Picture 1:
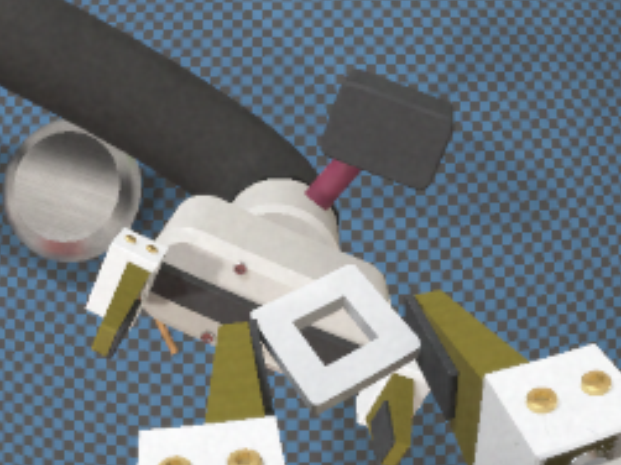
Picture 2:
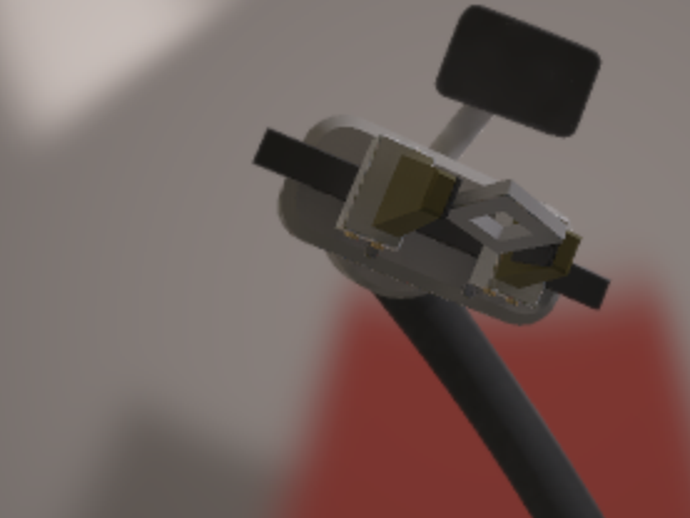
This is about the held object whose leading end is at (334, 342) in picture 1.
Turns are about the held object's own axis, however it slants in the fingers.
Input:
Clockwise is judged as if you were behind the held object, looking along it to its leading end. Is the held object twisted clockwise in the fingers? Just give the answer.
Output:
No
